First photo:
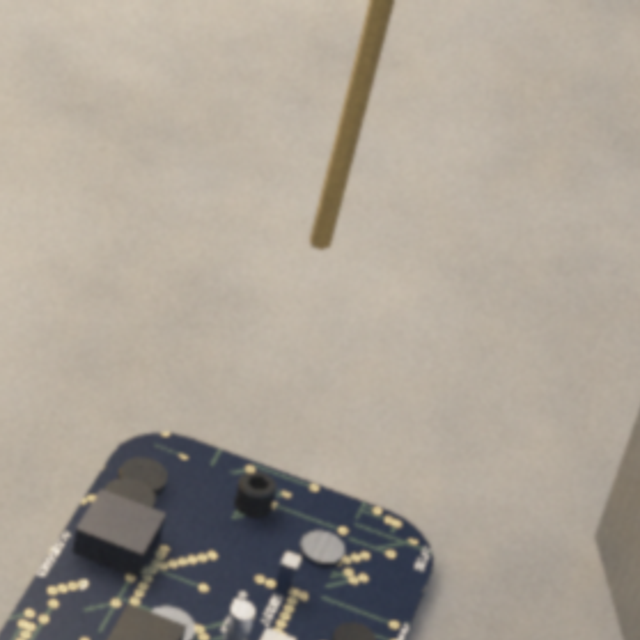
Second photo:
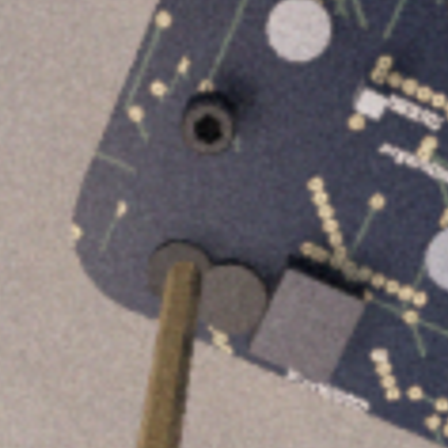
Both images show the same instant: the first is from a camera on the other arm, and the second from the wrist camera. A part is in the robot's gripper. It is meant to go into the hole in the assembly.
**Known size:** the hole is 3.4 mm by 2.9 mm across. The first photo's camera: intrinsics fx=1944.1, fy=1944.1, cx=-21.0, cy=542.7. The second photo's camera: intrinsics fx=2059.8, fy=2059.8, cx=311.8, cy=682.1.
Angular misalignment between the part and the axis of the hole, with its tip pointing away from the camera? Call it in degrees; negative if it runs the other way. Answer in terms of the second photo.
0
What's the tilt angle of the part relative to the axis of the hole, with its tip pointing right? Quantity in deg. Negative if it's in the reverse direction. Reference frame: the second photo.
0
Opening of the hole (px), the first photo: (258, 482)
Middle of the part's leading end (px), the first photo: (319, 244)
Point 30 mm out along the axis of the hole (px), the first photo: (298, 327)
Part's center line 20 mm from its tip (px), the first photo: (352, 116)
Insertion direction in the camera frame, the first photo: [-0.08, 0.69, 0.72]
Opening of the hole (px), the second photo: (208, 129)
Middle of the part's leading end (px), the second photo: (185, 276)
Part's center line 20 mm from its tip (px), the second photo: (171, 365)
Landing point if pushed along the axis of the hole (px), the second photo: (208, 129)
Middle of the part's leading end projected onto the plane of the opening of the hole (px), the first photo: (258, 483)
